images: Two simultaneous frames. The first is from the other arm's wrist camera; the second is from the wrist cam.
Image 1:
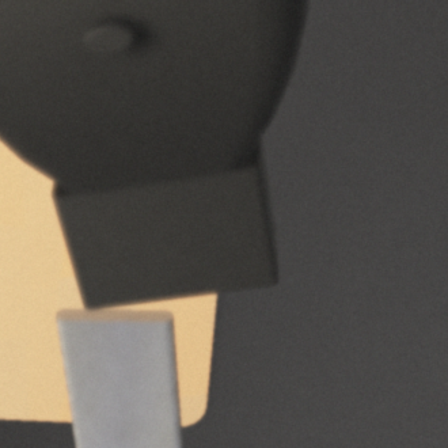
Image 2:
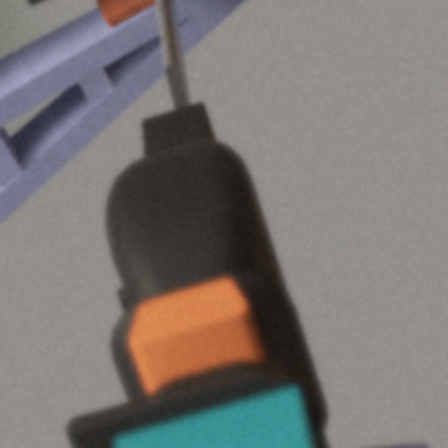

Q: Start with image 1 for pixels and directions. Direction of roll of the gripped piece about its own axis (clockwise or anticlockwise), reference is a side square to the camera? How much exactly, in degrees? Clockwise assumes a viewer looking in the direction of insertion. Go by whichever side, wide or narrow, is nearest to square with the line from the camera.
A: clockwise, 9 degrees
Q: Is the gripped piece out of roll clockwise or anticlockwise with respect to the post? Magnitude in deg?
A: anticlockwise, 4 degrees
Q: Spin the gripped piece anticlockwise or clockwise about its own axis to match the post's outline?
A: clockwise
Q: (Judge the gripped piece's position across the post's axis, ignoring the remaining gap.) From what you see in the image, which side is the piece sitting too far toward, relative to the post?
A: The right
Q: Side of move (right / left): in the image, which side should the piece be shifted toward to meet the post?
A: Left
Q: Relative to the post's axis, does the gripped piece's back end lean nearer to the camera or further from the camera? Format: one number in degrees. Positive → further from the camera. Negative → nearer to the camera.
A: 1
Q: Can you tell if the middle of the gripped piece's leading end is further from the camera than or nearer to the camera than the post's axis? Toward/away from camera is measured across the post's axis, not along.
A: nearer
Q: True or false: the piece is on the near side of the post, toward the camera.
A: True
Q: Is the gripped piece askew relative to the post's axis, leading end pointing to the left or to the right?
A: right
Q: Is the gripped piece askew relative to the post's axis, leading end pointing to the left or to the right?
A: right
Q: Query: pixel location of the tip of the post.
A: (114, 315)
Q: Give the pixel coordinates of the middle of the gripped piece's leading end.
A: (181, 274)
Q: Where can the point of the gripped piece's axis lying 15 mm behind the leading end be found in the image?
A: (133, 52)
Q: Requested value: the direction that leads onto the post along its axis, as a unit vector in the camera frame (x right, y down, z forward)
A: [0.09, 0.69, 0.72]
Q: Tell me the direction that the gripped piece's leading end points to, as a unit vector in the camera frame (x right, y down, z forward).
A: [0.21, 0.69, 0.69]
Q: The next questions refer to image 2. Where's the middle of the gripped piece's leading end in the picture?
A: (193, 172)
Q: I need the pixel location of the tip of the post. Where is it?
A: (180, 104)
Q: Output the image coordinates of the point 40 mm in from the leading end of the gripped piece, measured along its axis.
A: (226, 429)
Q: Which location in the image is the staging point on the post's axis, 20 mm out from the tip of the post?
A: (200, 235)
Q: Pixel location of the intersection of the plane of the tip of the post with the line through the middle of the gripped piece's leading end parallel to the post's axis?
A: (189, 151)
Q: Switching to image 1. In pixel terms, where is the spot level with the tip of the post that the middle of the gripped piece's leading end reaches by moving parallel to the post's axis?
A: (184, 318)
